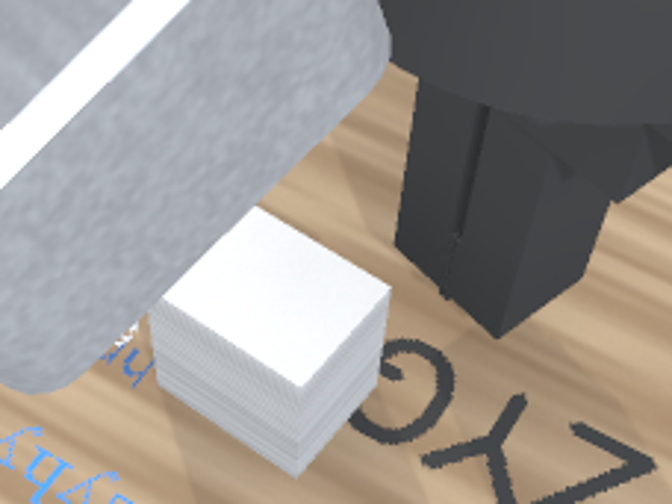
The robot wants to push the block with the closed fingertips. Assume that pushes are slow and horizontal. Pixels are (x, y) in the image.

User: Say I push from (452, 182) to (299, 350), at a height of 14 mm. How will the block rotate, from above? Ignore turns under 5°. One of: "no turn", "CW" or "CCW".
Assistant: CW
